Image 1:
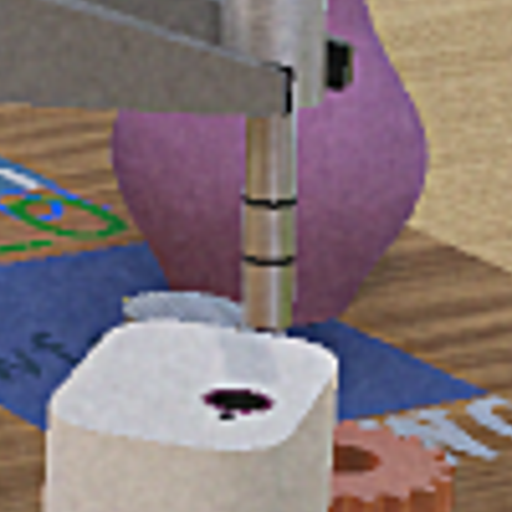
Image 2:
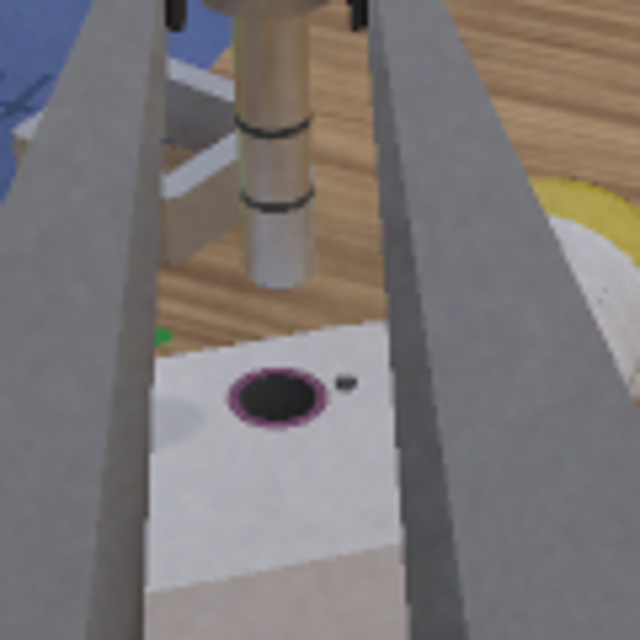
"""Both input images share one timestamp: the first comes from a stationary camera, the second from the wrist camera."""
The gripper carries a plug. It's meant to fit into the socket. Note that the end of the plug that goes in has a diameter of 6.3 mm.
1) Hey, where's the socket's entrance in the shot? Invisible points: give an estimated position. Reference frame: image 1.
(238, 401)
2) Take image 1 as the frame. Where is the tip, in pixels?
(266, 328)
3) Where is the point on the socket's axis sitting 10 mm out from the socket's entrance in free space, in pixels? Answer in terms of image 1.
(242, 327)
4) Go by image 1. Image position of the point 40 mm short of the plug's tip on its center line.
(273, 20)
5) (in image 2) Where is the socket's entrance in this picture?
(277, 397)
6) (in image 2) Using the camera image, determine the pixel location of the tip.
(280, 275)
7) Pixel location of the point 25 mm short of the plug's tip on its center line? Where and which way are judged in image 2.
(270, 32)
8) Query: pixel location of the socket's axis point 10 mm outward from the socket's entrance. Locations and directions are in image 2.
(276, 306)
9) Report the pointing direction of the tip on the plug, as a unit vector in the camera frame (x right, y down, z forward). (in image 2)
[0.04, 0.87, 0.49]
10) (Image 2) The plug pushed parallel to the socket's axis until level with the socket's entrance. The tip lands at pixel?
(281, 373)
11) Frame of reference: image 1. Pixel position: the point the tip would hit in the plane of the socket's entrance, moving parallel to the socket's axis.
(262, 408)
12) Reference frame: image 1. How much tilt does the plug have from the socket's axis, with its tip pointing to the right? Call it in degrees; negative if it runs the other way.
+2
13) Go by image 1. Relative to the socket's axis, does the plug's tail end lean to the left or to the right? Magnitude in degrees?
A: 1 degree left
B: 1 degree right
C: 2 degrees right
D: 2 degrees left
D
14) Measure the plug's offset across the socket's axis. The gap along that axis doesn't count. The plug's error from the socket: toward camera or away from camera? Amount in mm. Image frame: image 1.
Toward camera, 2.0 mm.
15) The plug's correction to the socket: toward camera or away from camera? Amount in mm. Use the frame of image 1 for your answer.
Away from camera, 2.0 mm.
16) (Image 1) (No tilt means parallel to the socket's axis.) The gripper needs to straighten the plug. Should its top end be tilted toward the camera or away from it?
toward
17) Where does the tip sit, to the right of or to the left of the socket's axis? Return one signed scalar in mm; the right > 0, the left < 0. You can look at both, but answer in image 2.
+0.4
